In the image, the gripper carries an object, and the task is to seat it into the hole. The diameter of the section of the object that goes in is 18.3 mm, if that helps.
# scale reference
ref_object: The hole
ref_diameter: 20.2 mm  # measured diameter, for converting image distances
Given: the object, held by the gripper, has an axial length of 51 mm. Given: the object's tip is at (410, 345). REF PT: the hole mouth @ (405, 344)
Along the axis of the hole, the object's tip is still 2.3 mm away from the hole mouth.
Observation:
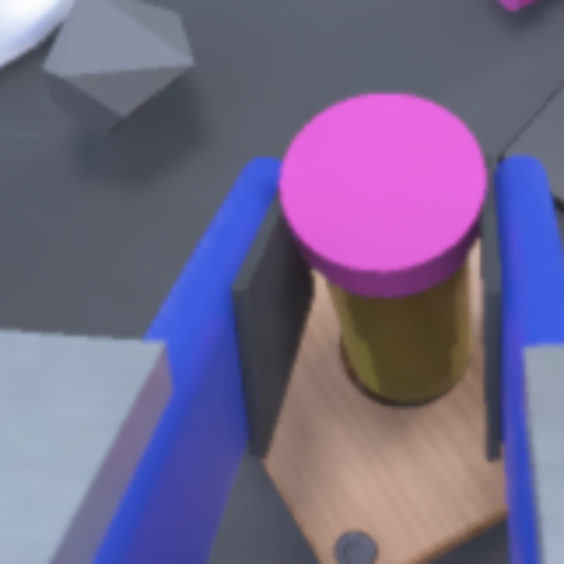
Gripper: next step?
Swing the object's top 8° down in the image, pivoting on its tip. Shift the object 1.0 mm left and 0.8 mm up in the image. Then slide it straight in.
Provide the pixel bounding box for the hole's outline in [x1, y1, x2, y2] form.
[339, 281, 471, 408]
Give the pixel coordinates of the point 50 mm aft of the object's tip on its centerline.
(382, 180)
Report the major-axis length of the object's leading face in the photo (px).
111 px
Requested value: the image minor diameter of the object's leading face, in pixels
101 px
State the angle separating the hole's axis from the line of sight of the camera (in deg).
13°
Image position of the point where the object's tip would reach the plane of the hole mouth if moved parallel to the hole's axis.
(411, 349)
